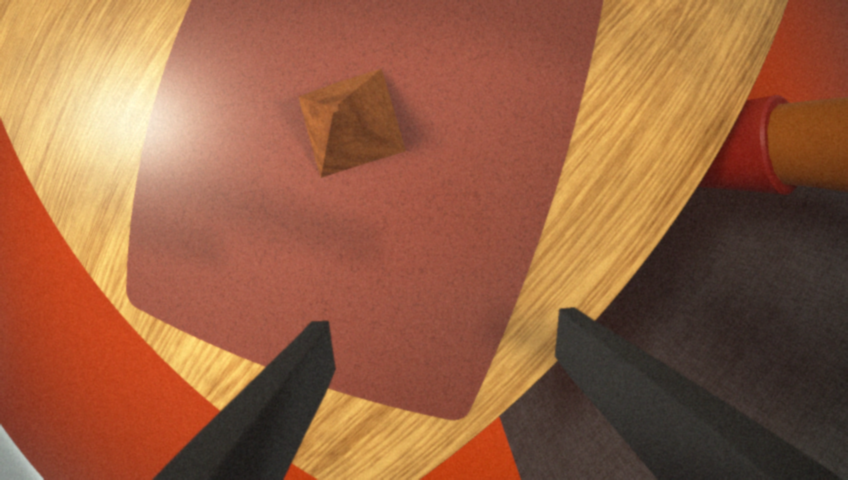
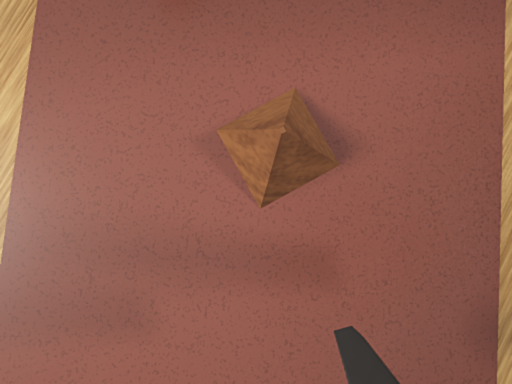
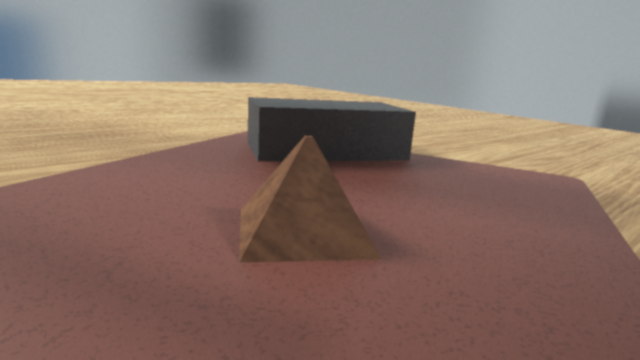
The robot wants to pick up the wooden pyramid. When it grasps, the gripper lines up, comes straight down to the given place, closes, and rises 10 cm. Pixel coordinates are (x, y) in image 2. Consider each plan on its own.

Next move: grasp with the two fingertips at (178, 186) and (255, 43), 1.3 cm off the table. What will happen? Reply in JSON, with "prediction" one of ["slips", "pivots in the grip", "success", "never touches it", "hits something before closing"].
{"prediction": "never touches it"}

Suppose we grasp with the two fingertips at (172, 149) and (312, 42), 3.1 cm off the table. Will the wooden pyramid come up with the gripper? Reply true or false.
false
